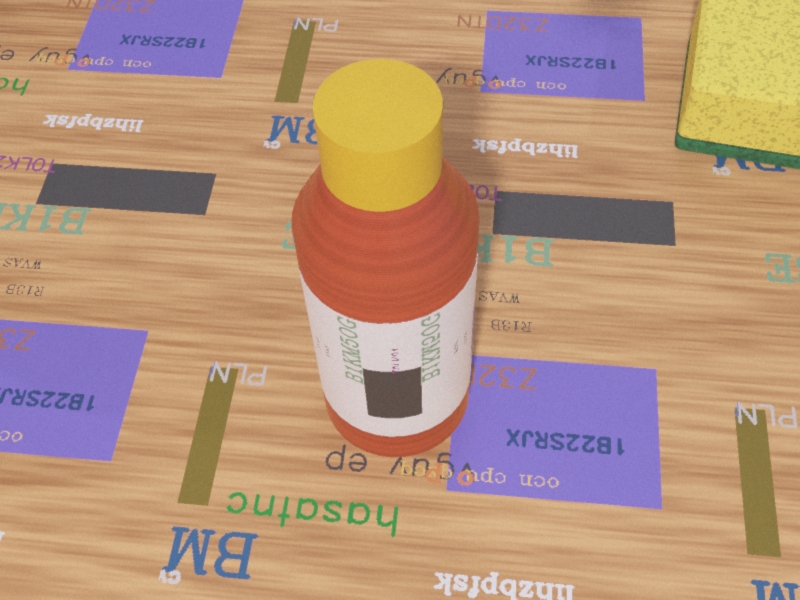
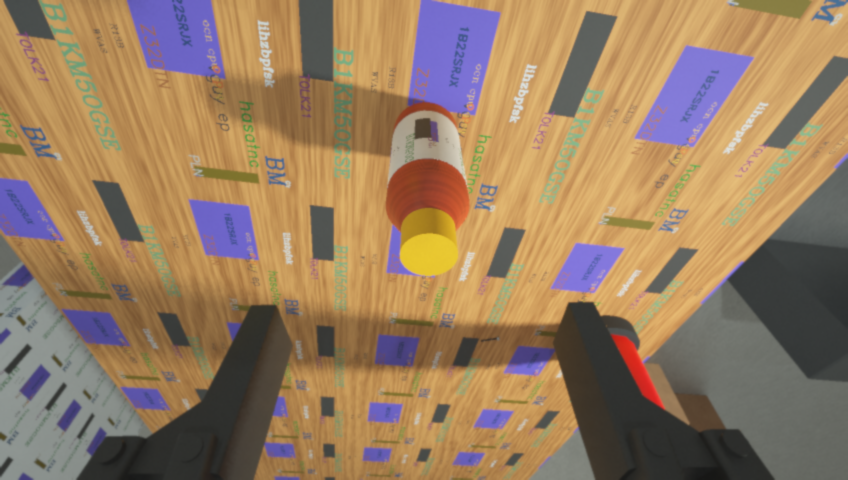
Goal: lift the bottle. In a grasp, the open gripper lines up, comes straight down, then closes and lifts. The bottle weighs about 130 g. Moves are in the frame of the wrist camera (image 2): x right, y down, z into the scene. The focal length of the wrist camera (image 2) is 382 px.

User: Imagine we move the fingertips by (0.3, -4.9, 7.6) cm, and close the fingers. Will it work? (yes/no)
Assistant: no

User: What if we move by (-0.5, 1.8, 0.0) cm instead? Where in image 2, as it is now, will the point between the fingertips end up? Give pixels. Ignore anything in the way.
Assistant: (404, 388)

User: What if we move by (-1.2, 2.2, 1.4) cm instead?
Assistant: (383, 384)
